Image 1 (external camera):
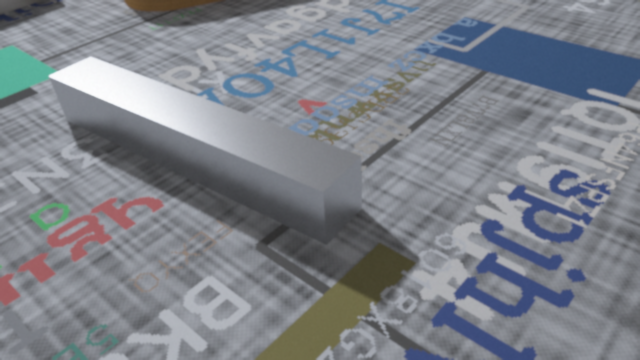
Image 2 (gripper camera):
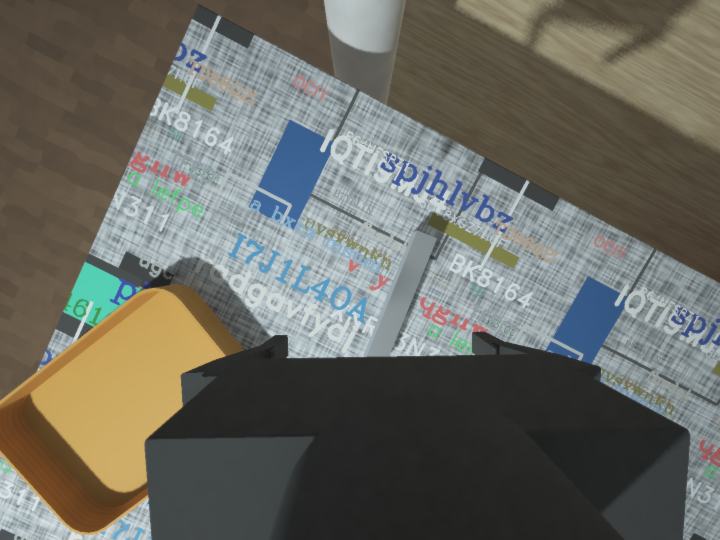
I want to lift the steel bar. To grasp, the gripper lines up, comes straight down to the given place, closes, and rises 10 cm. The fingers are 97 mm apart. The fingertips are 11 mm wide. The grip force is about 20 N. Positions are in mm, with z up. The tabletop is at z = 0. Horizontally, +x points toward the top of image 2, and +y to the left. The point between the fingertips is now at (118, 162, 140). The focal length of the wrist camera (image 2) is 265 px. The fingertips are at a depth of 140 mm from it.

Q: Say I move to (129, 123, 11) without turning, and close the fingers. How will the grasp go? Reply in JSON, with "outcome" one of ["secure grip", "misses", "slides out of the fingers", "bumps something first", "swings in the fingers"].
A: {"outcome": "swings in the fingers"}

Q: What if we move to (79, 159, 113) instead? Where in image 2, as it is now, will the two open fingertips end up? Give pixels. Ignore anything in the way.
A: (304, 390) and (456, 388)

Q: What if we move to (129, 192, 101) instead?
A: (259, 308) and (404, 306)
